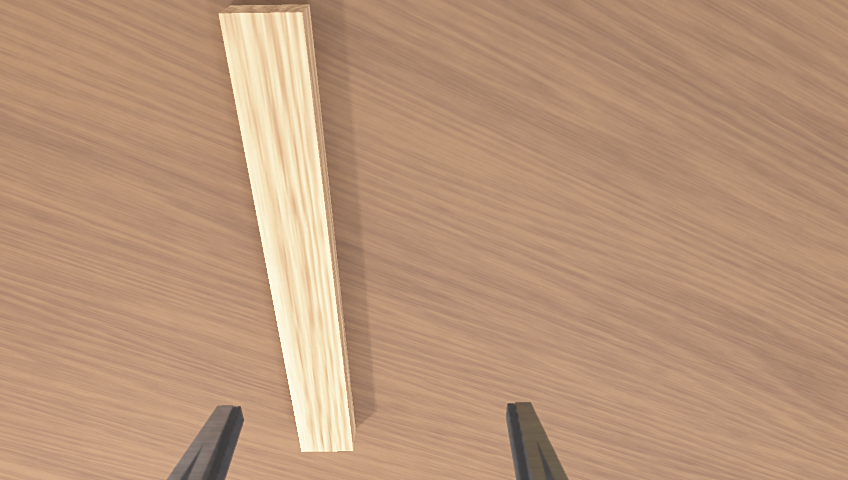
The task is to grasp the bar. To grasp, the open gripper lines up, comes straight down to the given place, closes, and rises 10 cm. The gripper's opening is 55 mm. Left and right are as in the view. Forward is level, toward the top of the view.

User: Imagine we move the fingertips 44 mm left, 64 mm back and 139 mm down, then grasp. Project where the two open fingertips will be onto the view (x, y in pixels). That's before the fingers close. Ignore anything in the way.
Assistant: (248, 276) and (364, 275)

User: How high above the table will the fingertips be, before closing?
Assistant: 11 mm

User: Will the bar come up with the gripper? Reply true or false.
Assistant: true

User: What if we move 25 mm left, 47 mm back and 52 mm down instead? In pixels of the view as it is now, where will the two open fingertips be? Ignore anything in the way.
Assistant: (232, 387) and (399, 385)

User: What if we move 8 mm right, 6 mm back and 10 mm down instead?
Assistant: (292, 393) and (532, 391)

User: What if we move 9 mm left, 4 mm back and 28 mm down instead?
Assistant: (237, 334) and (453, 332)
